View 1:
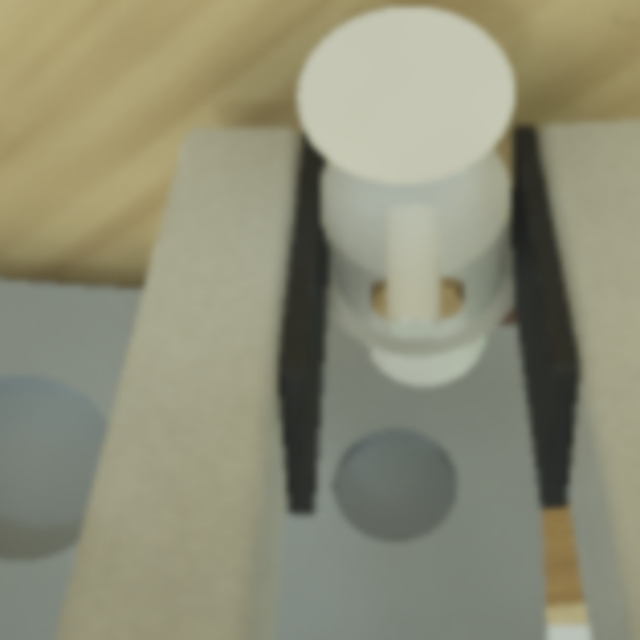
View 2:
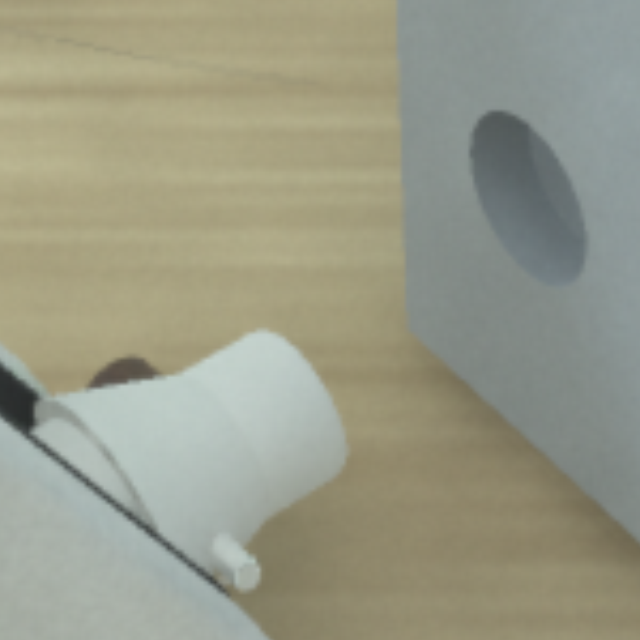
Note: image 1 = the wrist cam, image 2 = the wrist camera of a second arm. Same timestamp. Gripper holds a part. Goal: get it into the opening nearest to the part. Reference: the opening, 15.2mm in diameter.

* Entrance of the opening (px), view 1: (395, 484)
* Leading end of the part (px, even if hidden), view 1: (425, 334)
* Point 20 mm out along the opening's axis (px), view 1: (394, 443)
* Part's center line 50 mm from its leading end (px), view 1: (406, 97)
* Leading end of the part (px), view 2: (299, 401)
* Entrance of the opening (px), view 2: (526, 199)
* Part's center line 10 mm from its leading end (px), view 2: (196, 462)
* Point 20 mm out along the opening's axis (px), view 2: (318, 299)
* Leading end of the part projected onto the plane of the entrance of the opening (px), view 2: (500, 301)
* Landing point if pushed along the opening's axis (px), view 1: (423, 387)
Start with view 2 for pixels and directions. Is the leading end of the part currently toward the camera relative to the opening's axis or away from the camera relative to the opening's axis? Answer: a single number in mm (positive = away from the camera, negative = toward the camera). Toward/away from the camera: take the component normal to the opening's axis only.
+12.0
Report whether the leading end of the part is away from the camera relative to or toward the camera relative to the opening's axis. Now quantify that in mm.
Away, 12.0 mm
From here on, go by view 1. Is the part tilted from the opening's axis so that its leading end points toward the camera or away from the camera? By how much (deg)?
Toward, 3°
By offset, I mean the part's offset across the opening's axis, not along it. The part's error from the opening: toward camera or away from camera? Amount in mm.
Away from camera, 13.3 mm.
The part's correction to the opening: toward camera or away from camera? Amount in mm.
Toward camera, 13.3 mm.
